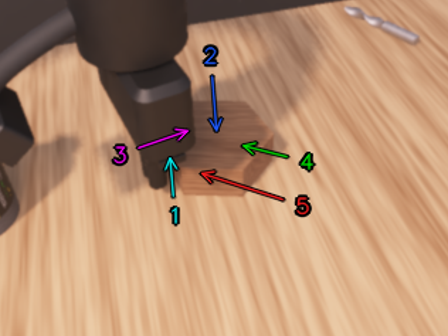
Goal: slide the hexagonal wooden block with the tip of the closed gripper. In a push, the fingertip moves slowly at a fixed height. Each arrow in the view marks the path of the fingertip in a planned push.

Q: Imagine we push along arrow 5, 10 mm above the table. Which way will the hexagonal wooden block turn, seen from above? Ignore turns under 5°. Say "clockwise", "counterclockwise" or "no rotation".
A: clockwise
